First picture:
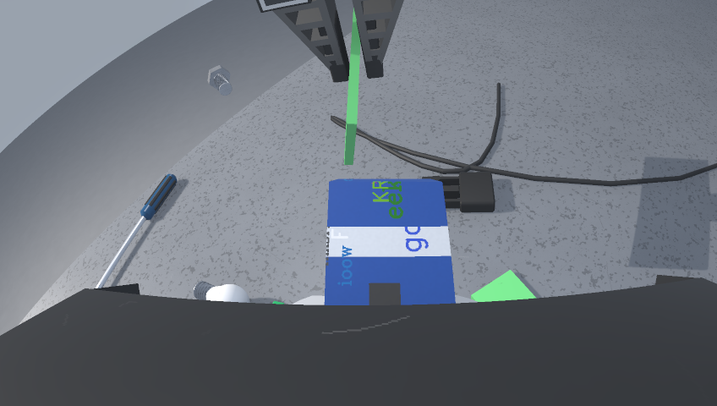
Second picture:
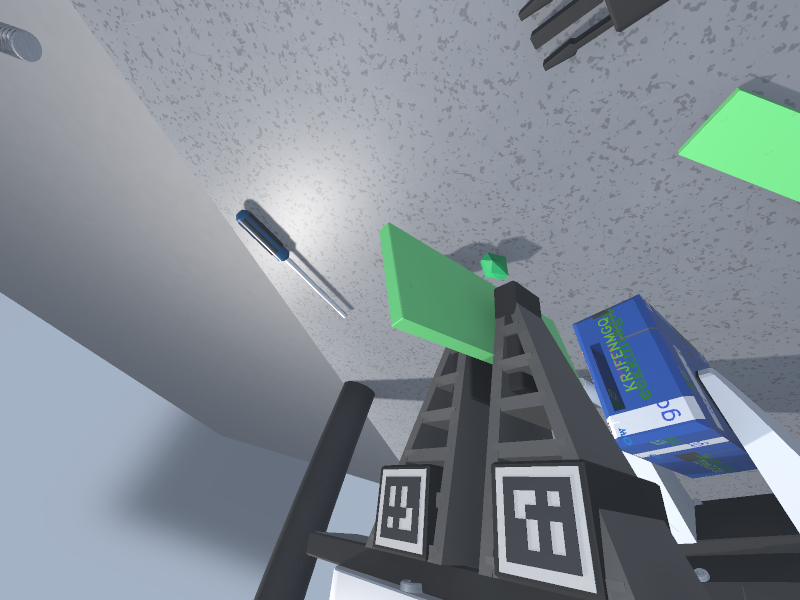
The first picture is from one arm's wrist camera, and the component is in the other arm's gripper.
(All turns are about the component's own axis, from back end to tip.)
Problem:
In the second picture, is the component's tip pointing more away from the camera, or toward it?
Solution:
Away
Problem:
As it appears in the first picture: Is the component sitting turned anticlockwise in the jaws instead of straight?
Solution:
No
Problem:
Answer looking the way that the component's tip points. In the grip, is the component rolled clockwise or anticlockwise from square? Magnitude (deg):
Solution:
12 deg anticlockwise
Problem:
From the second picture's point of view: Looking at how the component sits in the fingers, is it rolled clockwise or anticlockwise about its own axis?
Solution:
Anticlockwise
